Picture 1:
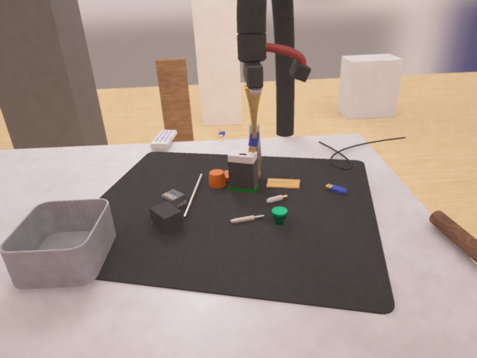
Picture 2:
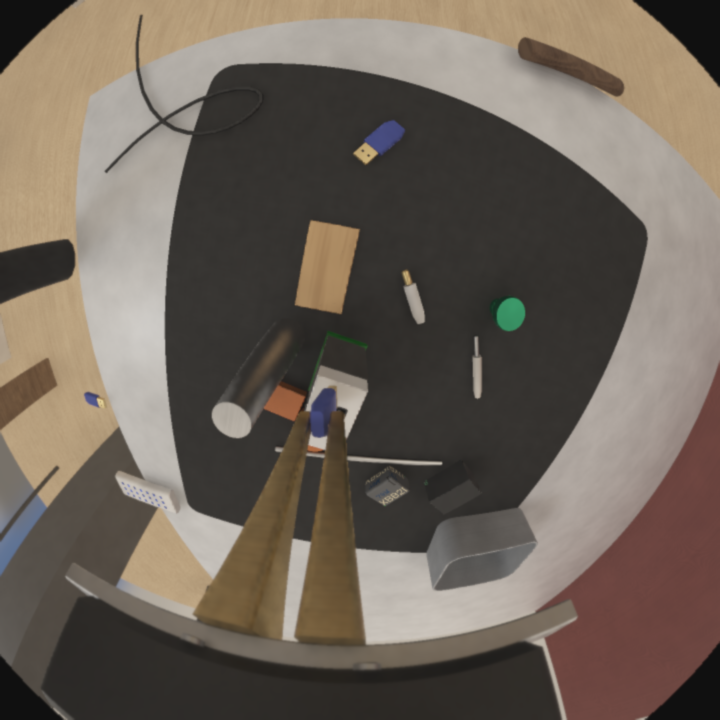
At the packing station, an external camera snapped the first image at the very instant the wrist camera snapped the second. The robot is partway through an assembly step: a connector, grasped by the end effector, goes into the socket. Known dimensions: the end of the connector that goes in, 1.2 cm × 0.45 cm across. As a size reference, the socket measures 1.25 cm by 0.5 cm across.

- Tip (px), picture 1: (251, 152)
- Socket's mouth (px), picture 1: (242, 154)
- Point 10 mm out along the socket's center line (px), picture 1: (242, 149)
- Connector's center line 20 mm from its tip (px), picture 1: (253, 141)
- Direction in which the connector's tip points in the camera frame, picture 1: [-0.18, 0.92, 0.35]
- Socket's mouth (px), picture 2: (338, 417)
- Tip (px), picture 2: (333, 396)
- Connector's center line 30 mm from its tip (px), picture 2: (321, 416)
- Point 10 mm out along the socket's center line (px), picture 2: (337, 428)
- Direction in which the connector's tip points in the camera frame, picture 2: [0.09, -0.19, 0.98]
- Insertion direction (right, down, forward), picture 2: [0.00, -0.41, 0.91]
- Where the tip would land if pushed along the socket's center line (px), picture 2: (333, 394)
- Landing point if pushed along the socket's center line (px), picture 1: (251, 153)
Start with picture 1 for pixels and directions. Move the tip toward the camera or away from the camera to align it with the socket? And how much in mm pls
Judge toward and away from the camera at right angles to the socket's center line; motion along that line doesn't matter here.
Toward, 2.9 mm
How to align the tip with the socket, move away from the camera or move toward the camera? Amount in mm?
Toward, 2.9 mm
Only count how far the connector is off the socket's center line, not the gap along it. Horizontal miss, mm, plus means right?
15.4 mm
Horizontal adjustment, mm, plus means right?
-15.4 mm
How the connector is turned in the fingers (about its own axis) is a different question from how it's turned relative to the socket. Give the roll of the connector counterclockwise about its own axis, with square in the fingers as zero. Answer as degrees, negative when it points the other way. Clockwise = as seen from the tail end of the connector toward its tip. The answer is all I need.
-1
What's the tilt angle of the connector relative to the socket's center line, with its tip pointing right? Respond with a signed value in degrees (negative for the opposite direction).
-13
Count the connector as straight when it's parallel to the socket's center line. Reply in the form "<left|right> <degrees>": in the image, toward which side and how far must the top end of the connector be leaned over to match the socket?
left 13
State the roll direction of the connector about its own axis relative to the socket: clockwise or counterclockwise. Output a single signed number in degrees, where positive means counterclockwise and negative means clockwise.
+21
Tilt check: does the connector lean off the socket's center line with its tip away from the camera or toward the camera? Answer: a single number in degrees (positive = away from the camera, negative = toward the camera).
-6
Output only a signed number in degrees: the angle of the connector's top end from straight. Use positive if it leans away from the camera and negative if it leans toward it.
6
